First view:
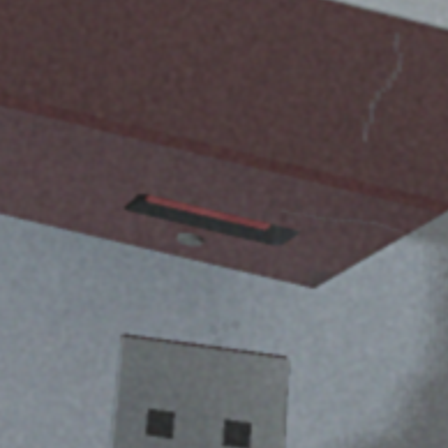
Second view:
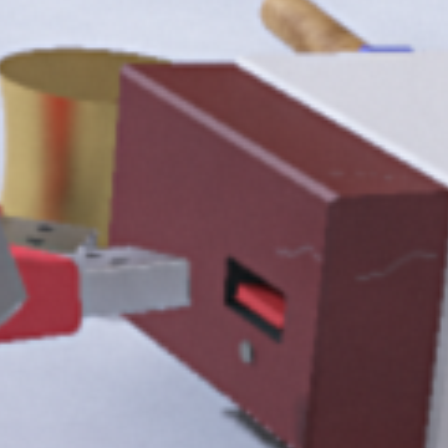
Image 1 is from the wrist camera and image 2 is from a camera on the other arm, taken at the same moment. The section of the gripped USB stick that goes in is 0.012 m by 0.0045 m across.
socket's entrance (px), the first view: [210, 220]
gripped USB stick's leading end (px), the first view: [202, 349]
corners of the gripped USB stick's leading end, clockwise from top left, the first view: [120, 332], [290, 355], [282, 366], [117, 343]
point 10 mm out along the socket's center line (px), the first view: [194, 353]
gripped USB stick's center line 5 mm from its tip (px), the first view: [196, 422]
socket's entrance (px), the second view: [253, 299]
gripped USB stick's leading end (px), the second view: [160, 275]
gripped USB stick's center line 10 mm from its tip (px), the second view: [67, 286]
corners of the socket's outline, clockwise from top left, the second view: [227, 253], [286, 294], [281, 345], [222, 303]
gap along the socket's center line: 10.3 mm
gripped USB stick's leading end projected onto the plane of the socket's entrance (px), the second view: [255, 269]
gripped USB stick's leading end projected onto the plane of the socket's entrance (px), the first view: [219, 210]

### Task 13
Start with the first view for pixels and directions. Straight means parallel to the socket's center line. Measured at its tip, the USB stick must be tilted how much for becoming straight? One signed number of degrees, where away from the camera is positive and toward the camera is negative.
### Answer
+2°

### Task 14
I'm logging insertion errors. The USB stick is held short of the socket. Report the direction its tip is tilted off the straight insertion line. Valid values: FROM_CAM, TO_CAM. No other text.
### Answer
TO_CAM

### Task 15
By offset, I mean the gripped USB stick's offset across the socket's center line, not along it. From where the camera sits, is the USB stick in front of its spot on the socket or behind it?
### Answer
in front

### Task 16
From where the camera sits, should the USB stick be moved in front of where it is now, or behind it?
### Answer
behind

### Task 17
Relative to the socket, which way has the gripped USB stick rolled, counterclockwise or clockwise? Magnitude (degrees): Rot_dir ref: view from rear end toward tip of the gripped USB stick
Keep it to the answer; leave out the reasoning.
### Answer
12° counterclockwise

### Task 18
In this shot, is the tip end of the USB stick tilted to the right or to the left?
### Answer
It's tilted to the left.

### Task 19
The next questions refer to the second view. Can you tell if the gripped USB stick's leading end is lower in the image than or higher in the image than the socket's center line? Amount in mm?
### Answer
2.8 mm higher

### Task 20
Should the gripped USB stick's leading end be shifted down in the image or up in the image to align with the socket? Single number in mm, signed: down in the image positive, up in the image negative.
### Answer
2.8
